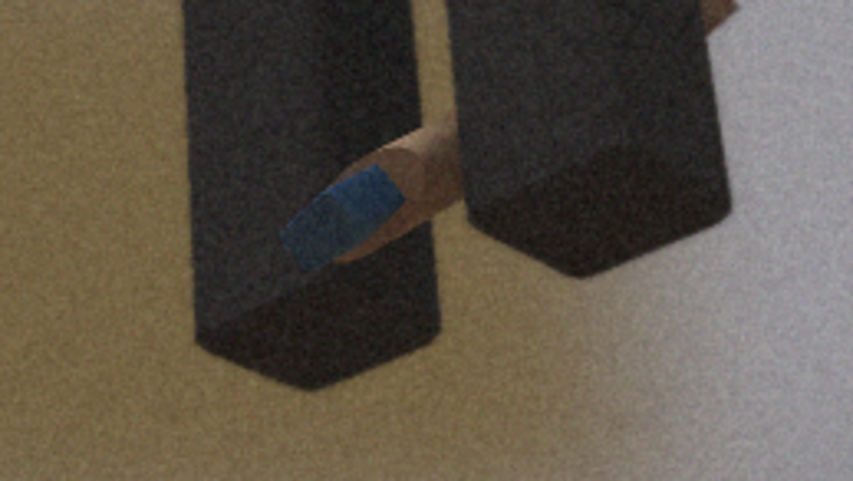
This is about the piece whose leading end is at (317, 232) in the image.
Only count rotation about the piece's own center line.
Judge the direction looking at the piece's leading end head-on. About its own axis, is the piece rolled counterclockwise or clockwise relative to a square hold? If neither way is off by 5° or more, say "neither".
counterclockwise
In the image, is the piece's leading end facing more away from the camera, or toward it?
toward
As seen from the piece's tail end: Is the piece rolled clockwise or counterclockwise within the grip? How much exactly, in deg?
15.2° clockwise
